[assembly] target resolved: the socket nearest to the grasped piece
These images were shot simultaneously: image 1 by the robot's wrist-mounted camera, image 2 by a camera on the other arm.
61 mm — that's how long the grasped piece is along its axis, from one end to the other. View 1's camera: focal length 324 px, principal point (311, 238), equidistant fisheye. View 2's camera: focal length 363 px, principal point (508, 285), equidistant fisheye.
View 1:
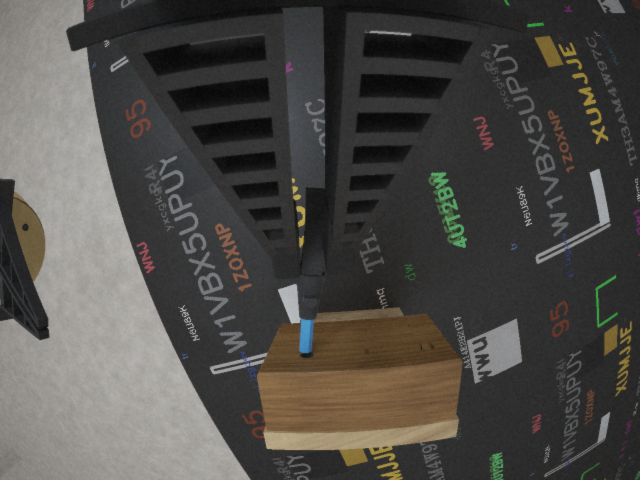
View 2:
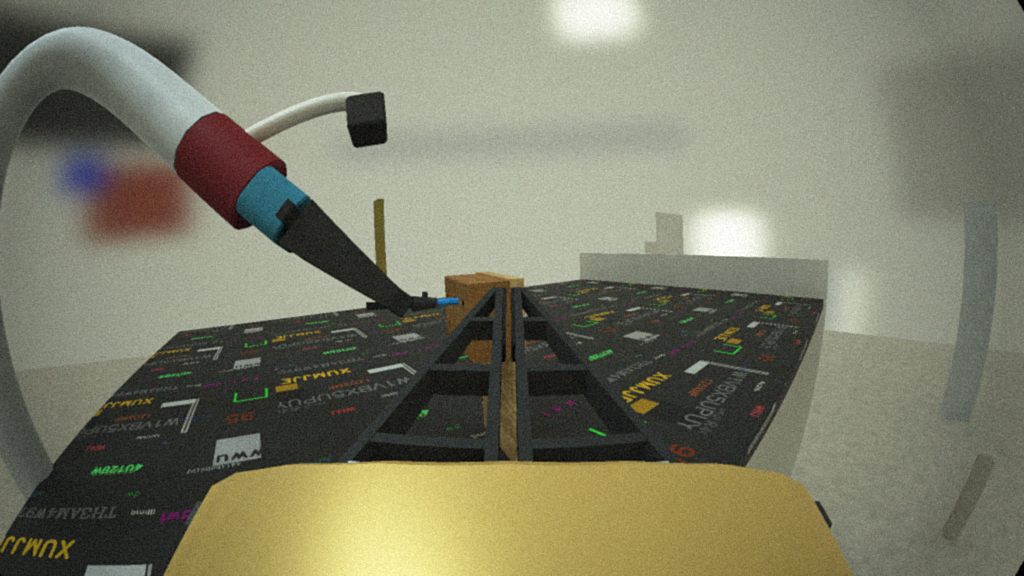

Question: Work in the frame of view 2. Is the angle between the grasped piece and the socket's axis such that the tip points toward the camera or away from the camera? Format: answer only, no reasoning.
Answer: Toward
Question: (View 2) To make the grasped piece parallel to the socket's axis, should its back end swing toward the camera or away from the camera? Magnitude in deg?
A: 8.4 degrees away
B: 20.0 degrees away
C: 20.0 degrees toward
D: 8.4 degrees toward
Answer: D
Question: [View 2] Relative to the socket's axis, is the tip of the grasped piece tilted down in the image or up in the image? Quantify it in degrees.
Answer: Down, 1.8 degrees
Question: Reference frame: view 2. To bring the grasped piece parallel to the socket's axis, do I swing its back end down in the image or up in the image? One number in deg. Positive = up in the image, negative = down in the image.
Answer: -1.8
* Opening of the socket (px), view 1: (307, 355)
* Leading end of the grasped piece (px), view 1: (305, 350)
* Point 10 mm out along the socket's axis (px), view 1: (304, 331)
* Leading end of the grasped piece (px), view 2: (458, 301)
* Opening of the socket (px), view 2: (463, 303)
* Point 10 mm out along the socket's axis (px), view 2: (448, 305)
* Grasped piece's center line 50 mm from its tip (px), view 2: (382, 305)
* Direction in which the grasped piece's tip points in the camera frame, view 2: [0.97, -0.05, 0.23]
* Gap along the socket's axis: 3.0 mm
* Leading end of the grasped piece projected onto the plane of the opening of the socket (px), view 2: (462, 300)
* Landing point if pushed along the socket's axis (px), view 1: (306, 357)
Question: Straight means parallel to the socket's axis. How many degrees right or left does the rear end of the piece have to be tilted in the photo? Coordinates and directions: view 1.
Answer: 8.4° left.
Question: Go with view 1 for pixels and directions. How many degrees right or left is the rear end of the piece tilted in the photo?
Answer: 8.4° right.
